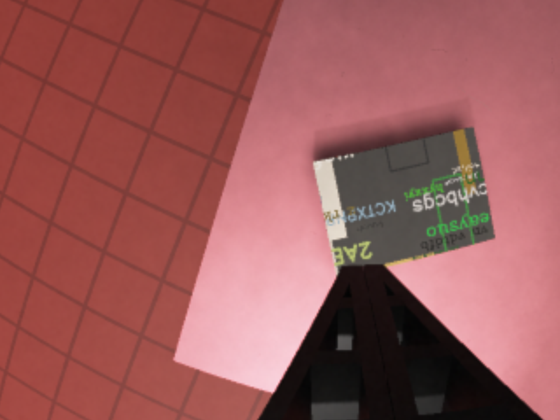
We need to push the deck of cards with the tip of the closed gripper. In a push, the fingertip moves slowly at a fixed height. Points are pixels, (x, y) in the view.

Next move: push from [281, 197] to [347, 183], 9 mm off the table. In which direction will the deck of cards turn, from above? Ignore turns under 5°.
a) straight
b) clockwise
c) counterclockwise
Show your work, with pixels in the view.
In the view, it goes mostly right.
The center of mass is at [404, 201].
The push's line passes above the center of mass.
Pushing right, above the center of mass, turns it clockwise.
Answer: b
